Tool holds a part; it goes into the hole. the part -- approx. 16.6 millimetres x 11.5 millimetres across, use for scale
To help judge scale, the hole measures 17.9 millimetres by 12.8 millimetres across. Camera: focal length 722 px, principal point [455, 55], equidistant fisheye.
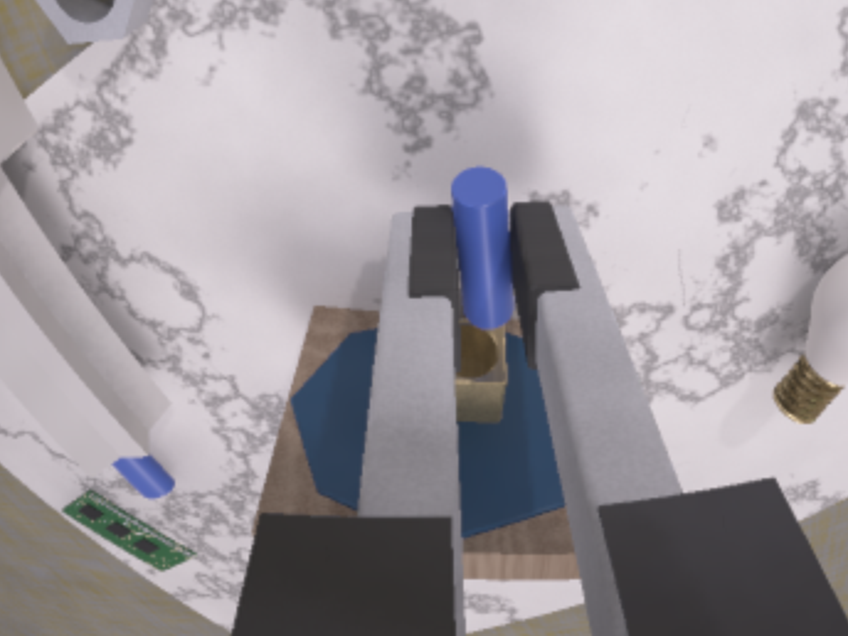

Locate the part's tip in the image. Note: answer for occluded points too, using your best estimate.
[488, 306]
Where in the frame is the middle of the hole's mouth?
[469, 348]
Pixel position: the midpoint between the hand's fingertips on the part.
[482, 241]
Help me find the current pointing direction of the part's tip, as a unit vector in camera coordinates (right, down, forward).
[0.08, 0.94, 0.33]
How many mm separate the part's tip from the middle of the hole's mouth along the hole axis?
8.3 mm
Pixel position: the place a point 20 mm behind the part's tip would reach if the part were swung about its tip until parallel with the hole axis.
[496, 234]
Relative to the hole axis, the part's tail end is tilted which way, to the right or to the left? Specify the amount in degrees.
8° left
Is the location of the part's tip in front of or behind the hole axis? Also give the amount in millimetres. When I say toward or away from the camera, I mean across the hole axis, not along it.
6.1 mm behind
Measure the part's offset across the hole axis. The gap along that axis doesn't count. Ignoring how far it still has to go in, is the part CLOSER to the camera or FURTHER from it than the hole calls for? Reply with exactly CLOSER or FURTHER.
FURTHER
